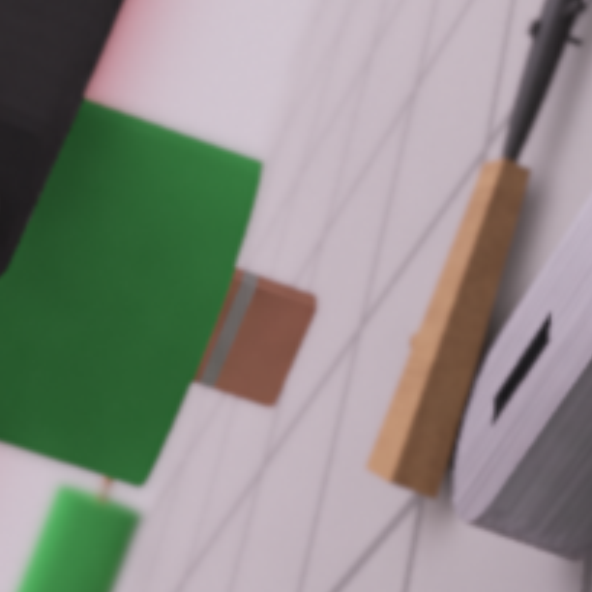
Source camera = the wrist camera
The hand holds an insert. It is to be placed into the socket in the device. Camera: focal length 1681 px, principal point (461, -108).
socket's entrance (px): (521, 369)
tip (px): (296, 353)
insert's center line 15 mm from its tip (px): (58, 271)
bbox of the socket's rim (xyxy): [491, 310, 551, 428]
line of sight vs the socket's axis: 74 degrees
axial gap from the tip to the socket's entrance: 13.2 mm
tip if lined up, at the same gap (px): (321, 295)
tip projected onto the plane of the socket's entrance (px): (496, 425)
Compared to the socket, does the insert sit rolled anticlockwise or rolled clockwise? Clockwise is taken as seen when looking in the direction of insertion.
anticlockwise
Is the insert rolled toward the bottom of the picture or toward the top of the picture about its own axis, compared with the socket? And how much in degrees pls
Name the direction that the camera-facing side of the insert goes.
up, 16 degrees
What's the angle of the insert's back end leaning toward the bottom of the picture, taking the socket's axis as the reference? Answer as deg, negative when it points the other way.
1
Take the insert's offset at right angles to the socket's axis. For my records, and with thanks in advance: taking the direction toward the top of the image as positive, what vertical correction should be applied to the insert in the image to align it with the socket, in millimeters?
+3.6 mm
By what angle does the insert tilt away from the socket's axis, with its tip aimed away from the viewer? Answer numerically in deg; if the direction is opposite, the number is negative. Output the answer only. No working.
-1
